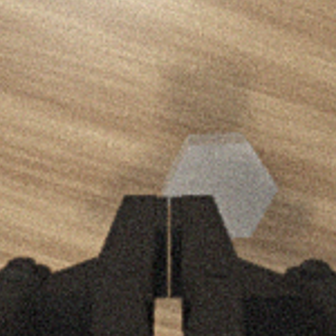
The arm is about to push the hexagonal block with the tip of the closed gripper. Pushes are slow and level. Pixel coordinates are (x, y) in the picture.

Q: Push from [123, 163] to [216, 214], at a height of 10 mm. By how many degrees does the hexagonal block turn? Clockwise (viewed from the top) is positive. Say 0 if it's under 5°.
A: -45
